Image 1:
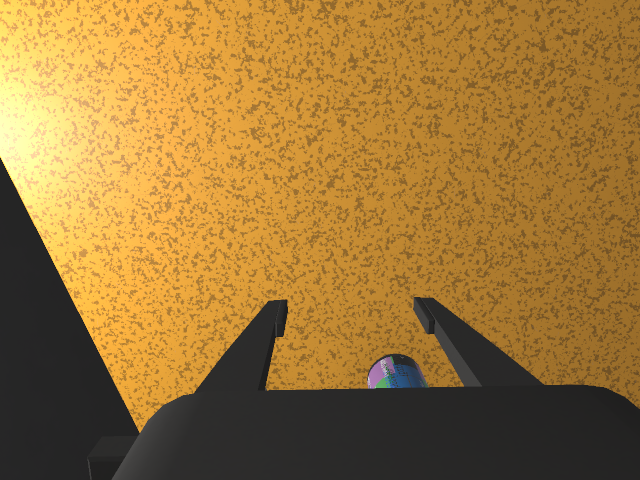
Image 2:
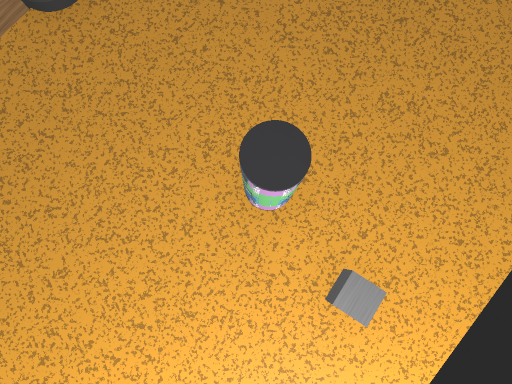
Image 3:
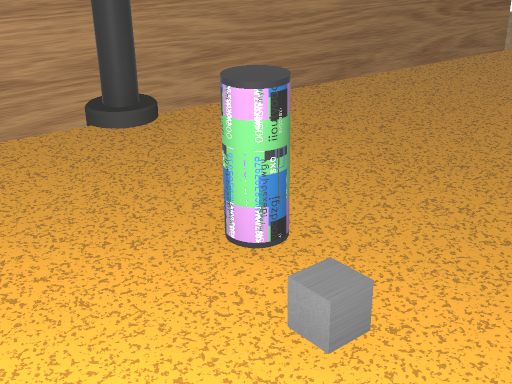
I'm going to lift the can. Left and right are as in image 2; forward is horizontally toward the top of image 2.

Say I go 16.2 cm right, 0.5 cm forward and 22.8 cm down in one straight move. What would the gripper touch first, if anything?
Nothing
